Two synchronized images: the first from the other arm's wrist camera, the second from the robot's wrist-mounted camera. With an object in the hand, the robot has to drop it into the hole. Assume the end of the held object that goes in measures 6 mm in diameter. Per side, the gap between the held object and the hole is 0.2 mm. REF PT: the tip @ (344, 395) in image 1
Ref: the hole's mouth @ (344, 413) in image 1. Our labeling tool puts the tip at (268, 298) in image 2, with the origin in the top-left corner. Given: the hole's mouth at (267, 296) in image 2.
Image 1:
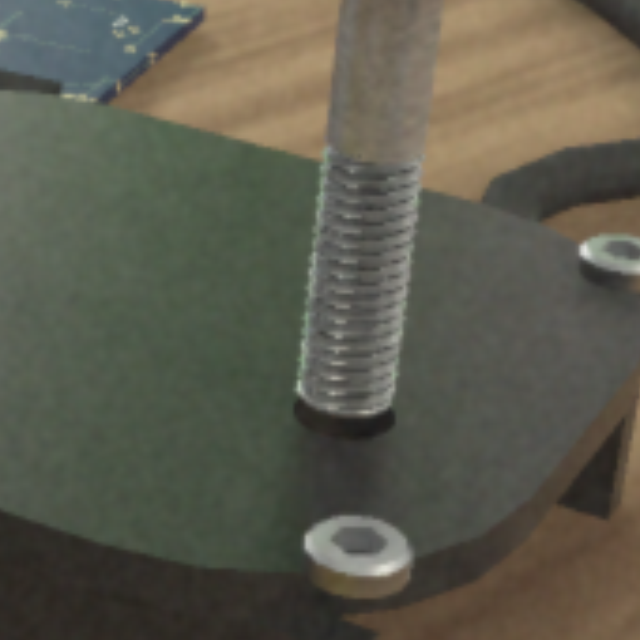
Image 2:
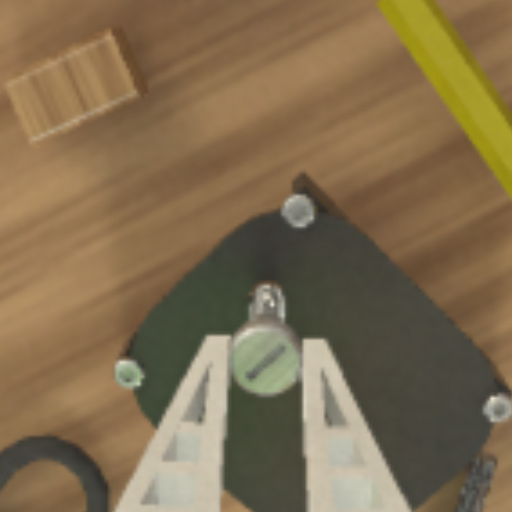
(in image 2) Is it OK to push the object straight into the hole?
Yes. It's lined up and straight, so push it straight in.
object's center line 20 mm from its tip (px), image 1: (381, 88)
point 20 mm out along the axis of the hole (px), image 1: (379, 108)
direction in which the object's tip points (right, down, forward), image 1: [-0.08, 0.89, 0.45]
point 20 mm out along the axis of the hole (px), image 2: (266, 333)
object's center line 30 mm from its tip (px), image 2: (265, 356)
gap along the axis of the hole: 1.3 mm
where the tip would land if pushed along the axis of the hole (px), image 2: (268, 296)
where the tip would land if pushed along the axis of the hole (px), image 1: (342, 414)
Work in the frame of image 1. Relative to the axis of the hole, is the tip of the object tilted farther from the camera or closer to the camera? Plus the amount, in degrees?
0°
